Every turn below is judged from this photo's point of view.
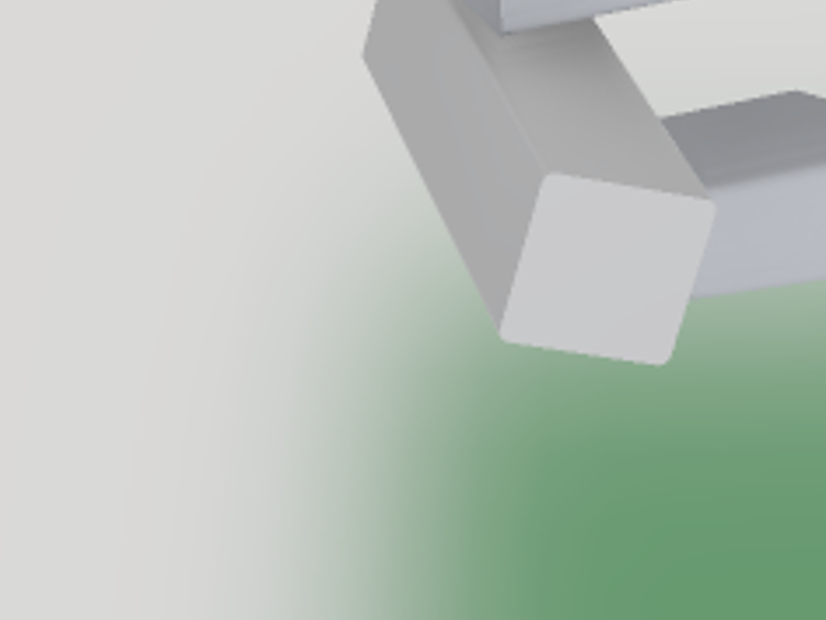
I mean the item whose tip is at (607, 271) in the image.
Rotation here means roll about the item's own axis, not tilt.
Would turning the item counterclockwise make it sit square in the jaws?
Yes

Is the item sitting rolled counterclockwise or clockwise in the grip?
Clockwise
